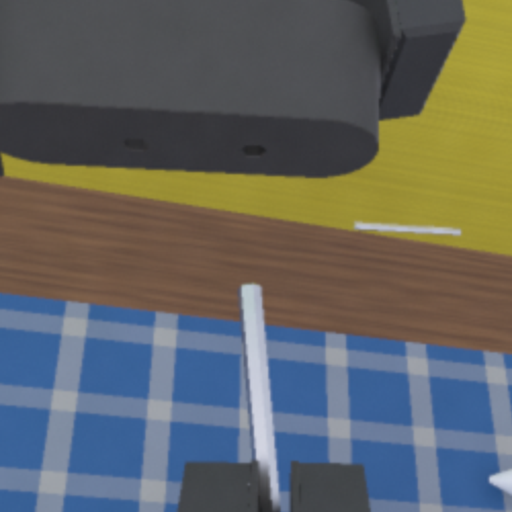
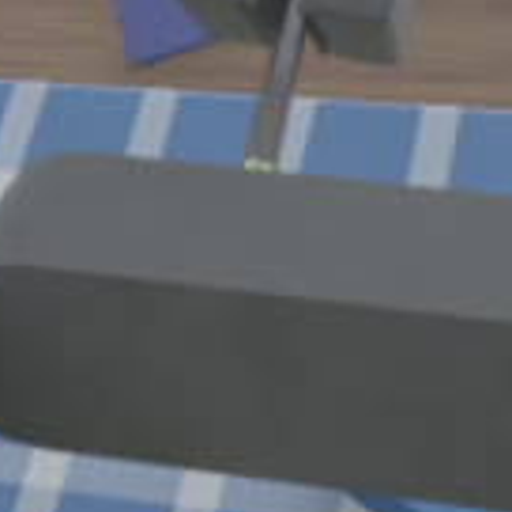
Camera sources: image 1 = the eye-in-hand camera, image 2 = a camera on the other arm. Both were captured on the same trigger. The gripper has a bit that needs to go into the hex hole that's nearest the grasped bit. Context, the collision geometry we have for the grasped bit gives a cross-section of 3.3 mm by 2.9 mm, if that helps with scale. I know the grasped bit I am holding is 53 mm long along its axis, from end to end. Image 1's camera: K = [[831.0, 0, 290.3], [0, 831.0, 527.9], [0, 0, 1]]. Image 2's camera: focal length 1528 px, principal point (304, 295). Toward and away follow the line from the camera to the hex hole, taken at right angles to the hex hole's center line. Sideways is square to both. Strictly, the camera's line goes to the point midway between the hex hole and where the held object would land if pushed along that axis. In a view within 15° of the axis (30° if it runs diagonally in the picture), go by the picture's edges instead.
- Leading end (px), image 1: (248, 286)
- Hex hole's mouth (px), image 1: (253, 151)
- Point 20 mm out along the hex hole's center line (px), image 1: (252, 295)
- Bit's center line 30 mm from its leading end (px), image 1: (267, 498)
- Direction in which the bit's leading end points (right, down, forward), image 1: [-0.09, -1.00, 0.01]
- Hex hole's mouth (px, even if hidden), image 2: (203, 265)
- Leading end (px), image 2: (256, 176)
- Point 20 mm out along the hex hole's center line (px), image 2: (257, 143)
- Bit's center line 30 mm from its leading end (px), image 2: (291, 29)
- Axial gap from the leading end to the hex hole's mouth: 18 mm
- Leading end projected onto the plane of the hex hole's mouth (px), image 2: (208, 289)
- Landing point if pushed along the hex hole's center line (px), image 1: (250, 159)
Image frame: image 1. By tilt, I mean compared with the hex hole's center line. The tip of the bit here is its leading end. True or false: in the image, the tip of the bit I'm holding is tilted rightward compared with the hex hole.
False
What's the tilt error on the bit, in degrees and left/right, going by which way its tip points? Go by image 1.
6° left
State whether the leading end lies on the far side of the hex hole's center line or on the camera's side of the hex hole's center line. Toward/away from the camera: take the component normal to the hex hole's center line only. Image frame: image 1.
Far side
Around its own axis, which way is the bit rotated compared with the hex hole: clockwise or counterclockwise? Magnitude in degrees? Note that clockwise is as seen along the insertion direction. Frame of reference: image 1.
Counterclockwise, 14 degrees
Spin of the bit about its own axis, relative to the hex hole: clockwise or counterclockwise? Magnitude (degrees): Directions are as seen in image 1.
Counterclockwise, 14 degrees
